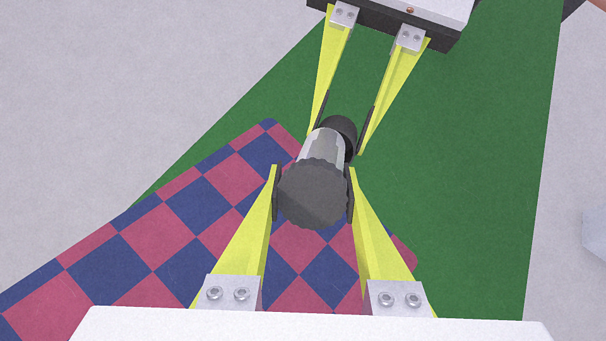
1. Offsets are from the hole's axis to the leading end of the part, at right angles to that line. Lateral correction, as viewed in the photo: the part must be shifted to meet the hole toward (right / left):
Right
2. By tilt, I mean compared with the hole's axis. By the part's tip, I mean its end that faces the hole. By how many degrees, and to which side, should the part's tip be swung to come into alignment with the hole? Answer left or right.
2 degrees, right
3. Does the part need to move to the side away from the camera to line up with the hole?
Yes
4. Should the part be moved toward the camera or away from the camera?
away from the camera
